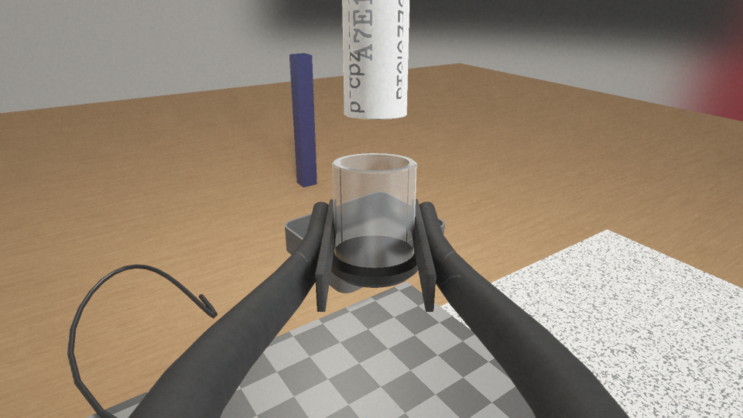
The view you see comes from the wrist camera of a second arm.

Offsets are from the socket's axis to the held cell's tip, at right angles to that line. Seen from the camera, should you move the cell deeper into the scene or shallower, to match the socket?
Shallower

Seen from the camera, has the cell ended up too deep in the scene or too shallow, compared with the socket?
Too deep

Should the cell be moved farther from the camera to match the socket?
No
